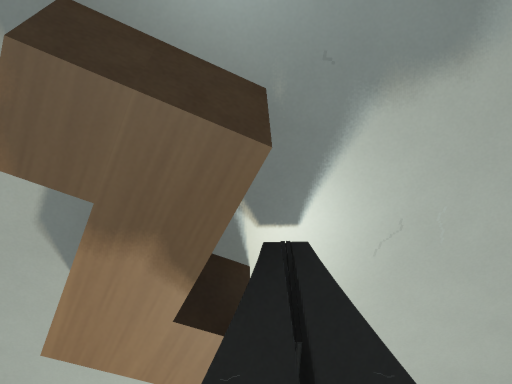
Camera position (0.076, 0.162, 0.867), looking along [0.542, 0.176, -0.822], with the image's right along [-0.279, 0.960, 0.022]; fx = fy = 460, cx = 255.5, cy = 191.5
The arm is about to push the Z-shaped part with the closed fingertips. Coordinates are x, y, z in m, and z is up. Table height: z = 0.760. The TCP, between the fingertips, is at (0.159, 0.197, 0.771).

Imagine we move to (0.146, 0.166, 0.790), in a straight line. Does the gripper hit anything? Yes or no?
Yes
